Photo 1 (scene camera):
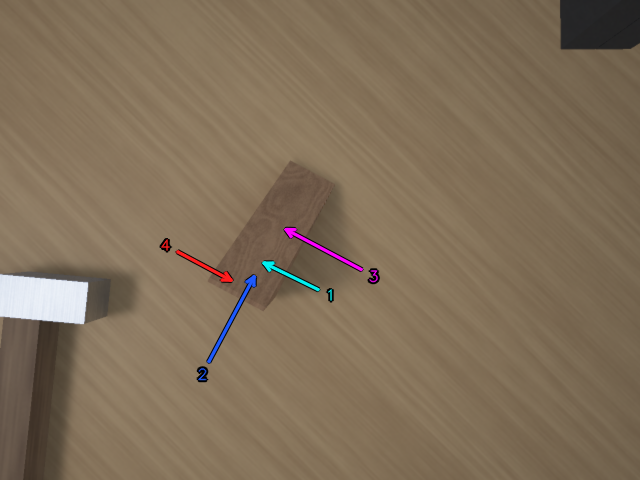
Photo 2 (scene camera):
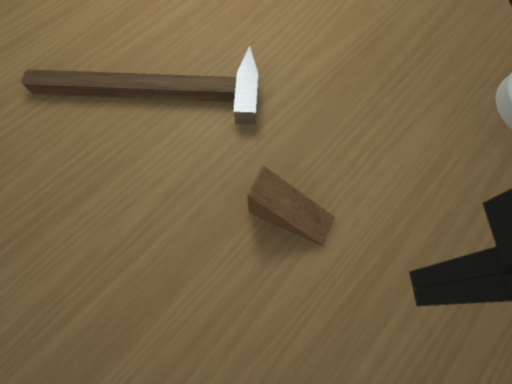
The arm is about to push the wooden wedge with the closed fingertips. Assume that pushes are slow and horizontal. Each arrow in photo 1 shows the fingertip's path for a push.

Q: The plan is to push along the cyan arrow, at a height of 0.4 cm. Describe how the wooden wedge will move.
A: It slides, and turns clockwise by about 30° (seen from above).
